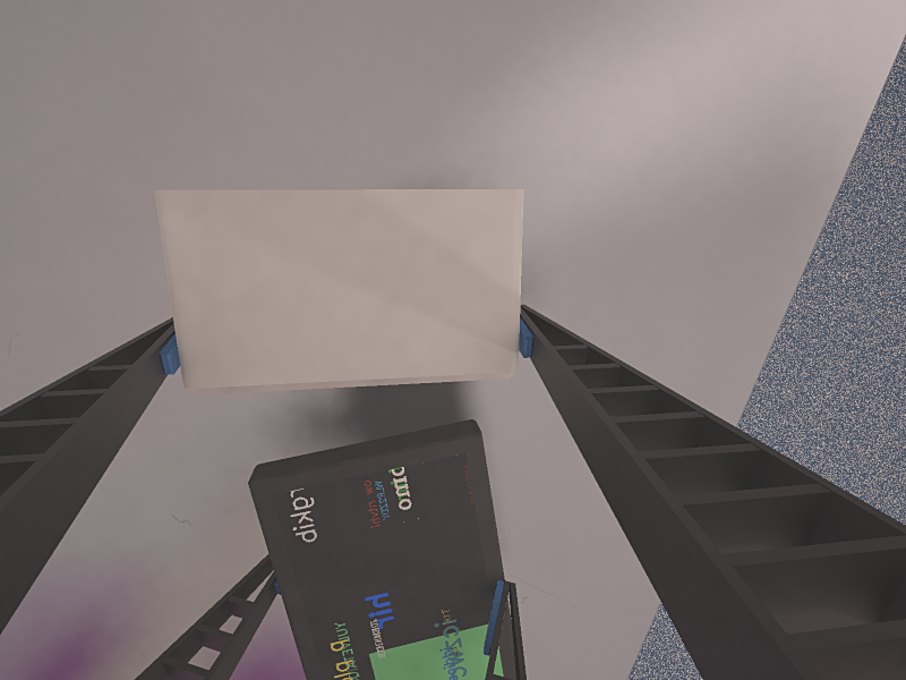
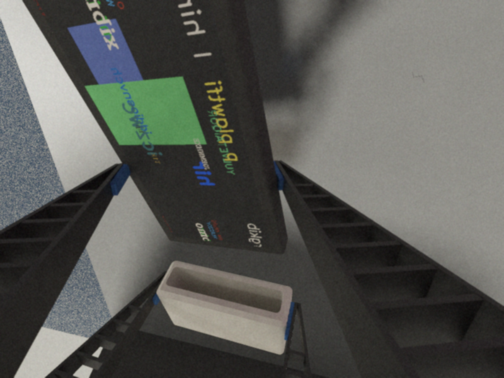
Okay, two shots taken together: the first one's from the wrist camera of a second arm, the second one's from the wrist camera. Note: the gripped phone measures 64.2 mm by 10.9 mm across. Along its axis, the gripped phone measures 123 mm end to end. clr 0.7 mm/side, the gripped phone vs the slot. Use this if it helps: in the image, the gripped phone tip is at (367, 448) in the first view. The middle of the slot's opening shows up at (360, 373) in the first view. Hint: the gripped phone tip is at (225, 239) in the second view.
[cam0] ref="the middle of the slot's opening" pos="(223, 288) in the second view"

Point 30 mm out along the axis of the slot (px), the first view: (366, 484)
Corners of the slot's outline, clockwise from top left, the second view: (174, 266), (284, 291), (279, 313), (164, 284)
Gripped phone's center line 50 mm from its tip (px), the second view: (194, 163)
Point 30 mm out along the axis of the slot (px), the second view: (216, 257)
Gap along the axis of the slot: 0.0267 m
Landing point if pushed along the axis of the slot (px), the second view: (230, 267)
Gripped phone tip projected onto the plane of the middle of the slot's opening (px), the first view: (362, 356)
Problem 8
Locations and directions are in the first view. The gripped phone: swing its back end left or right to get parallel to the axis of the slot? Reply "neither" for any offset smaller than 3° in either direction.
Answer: Left
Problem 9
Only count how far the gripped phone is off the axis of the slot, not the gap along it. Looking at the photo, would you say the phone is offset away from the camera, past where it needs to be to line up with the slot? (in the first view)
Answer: Yes
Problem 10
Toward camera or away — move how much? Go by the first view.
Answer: 13.5 mm toward the camera.
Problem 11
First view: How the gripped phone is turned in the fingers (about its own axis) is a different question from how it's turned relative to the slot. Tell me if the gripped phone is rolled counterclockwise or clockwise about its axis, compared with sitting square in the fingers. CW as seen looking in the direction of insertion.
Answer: Clockwise
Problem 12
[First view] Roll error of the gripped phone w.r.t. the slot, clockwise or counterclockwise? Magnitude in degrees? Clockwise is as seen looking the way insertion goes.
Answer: 0°
